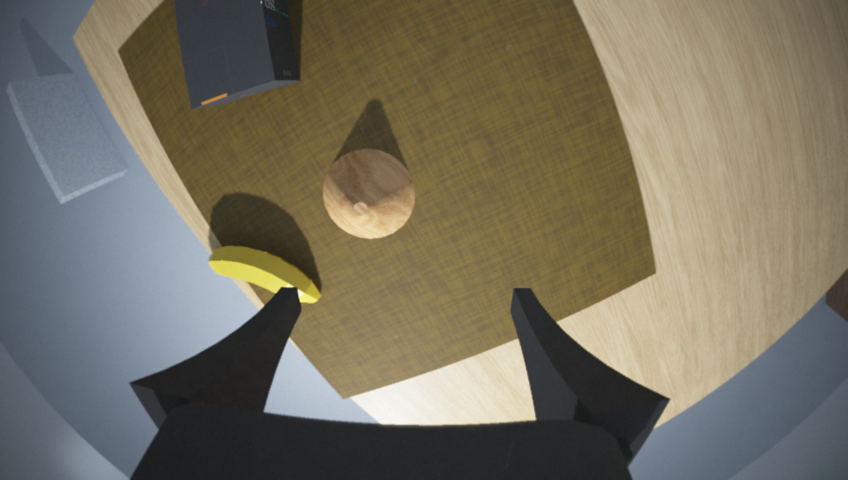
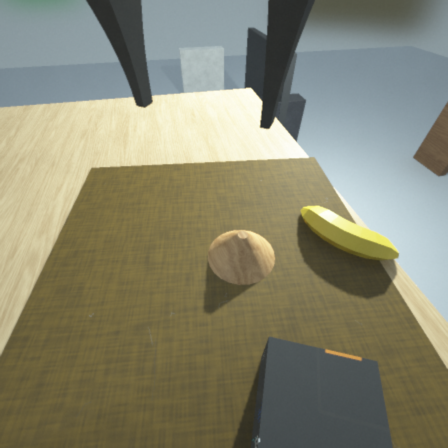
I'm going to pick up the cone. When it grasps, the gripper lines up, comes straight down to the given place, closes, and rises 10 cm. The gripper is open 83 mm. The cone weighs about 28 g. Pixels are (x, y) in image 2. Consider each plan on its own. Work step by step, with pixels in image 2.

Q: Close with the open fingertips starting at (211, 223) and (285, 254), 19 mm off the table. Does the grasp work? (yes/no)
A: Way in: clear.
The fingers overlap it by 13 mm from their tips.
They meet a corner or a slope.
That's too steep for friction to hold.
Answer: no

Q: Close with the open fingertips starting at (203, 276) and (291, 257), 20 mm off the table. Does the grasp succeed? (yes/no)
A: Way in: clear.
Between the pads: nothing. They close 6 mm to the side of it.
Answer: no
